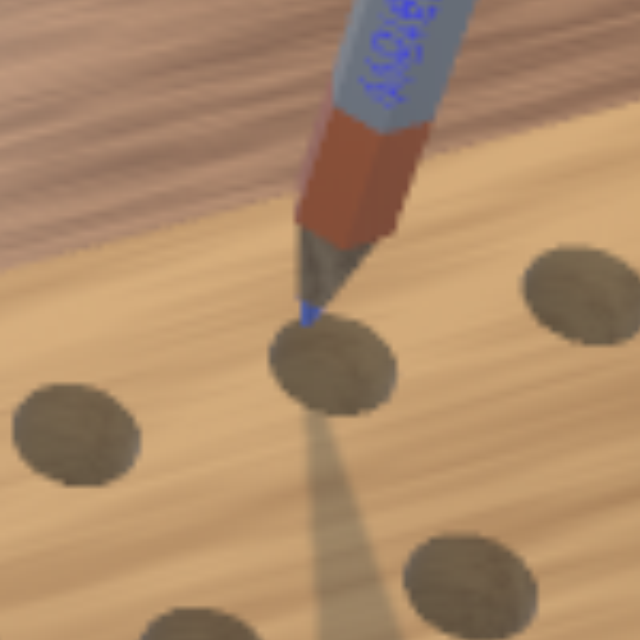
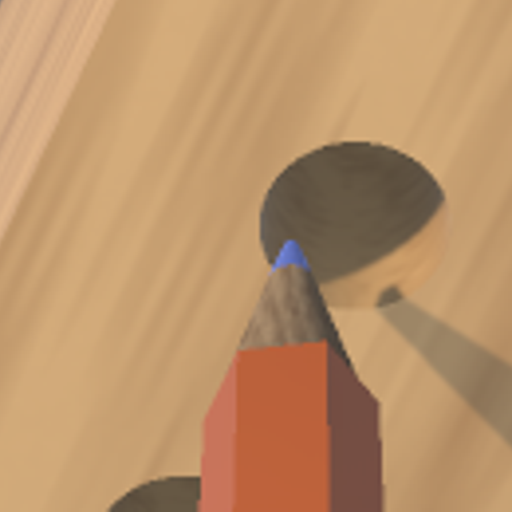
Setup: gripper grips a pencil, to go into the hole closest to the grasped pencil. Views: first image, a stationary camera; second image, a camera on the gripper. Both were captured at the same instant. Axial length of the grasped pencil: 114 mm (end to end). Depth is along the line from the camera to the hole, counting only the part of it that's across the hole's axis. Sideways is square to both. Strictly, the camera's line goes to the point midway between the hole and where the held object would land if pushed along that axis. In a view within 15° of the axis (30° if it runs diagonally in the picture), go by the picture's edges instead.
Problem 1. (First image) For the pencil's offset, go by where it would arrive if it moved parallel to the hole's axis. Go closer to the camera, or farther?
Closer.

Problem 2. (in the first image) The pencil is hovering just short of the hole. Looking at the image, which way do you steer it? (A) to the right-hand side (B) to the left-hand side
A
